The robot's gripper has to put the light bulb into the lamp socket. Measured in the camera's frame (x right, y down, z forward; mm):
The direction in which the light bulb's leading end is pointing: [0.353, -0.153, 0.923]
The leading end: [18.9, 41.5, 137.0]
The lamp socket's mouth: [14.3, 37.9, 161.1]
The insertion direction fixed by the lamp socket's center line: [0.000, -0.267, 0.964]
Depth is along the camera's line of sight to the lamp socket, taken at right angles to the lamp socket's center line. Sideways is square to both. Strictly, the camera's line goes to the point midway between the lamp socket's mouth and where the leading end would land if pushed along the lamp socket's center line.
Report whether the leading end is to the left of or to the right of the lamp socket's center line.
Right

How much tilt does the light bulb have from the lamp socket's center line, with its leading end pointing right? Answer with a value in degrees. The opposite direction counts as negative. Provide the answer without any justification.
18.9

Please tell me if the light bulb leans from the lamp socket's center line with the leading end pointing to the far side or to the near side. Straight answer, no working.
Far side

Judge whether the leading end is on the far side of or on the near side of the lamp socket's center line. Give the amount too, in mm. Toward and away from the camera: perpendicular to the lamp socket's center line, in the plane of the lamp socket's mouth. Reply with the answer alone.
Near side, 2.0 mm
